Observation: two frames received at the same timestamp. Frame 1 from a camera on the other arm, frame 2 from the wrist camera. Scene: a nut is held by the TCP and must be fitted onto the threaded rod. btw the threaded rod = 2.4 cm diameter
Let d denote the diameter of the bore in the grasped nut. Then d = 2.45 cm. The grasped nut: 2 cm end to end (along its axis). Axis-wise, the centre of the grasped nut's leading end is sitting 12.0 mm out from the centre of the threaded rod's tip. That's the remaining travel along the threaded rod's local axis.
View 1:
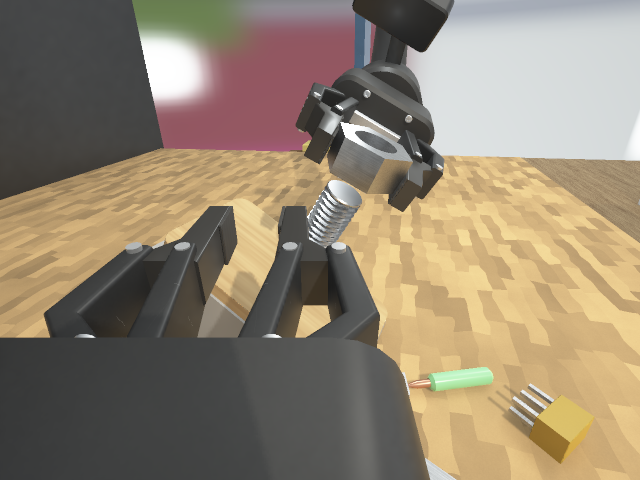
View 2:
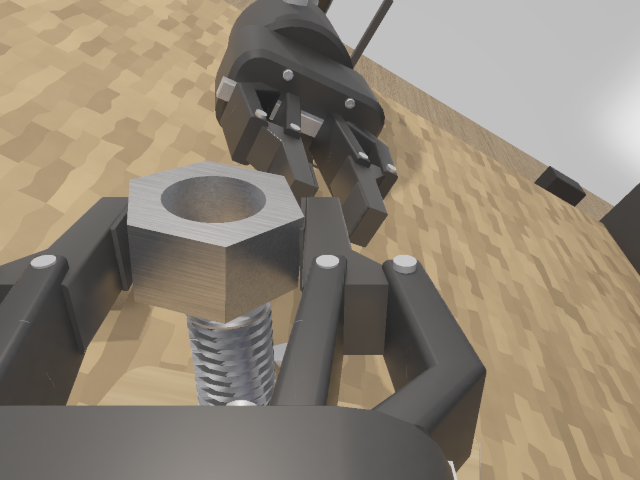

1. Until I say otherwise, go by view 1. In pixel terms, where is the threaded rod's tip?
[345, 192]
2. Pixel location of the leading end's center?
[359, 174]
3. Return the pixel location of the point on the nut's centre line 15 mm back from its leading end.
[371, 150]
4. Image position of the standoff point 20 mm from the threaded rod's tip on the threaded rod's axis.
[363, 163]
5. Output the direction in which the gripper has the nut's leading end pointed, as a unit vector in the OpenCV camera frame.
[-0.36, 0.77, 0.53]
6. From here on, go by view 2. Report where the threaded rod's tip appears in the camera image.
[228, 299]
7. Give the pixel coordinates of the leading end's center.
[214, 269]
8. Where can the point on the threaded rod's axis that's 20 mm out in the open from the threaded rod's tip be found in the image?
[222, 234]
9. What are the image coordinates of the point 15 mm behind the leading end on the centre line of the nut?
[214, 217]
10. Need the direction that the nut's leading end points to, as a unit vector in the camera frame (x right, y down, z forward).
[-0.10, 0.85, 0.51]
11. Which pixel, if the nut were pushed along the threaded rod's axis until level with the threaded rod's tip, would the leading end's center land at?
[218, 307]
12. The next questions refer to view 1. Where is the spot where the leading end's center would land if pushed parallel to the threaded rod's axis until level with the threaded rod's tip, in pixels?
[349, 191]
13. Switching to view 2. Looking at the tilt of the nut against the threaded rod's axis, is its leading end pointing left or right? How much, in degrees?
left, 4.9°
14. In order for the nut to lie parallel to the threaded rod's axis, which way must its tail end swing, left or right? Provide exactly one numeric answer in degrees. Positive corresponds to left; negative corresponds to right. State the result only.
4.9
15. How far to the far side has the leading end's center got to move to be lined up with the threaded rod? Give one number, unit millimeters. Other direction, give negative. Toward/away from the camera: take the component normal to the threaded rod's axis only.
3.3
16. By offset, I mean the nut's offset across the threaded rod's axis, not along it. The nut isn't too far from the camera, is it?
No, it isn't.
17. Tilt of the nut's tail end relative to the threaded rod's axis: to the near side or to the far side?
near side
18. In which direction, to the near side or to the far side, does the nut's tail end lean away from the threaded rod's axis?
near side
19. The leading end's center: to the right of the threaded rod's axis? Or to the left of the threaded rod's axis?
left
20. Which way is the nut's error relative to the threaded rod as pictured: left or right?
Left
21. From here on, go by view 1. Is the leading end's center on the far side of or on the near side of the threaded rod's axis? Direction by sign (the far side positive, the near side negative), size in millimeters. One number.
3.9
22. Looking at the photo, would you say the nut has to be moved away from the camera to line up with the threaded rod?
No
